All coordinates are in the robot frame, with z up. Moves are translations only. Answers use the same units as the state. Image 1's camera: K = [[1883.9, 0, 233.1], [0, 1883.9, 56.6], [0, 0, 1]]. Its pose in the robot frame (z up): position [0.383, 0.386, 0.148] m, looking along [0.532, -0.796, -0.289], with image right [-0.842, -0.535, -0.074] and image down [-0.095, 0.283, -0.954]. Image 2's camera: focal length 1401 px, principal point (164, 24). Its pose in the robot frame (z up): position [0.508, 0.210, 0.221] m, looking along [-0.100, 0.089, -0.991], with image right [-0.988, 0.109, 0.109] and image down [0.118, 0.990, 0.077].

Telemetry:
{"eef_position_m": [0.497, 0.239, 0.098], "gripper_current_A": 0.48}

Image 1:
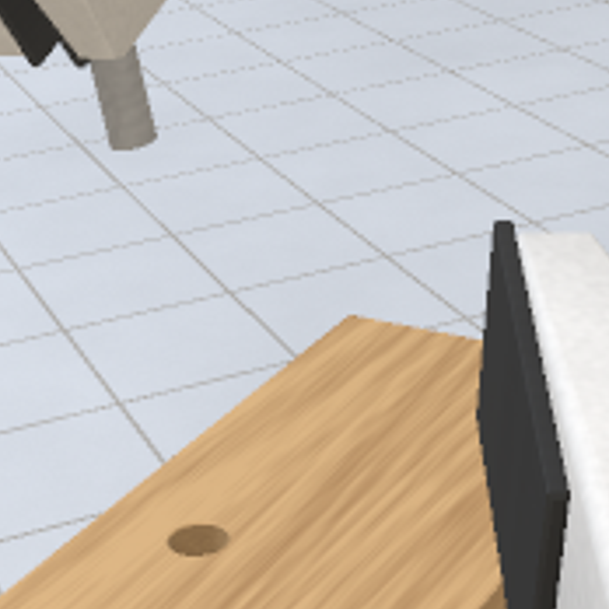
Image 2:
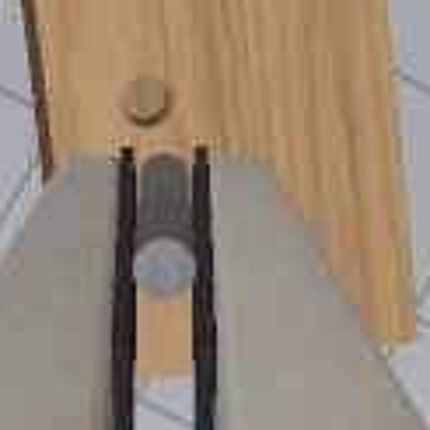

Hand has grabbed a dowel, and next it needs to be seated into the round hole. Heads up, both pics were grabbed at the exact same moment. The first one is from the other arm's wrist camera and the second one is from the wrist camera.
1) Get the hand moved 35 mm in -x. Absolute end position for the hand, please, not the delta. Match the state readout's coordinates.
[0.462, 0.239, 0.098]
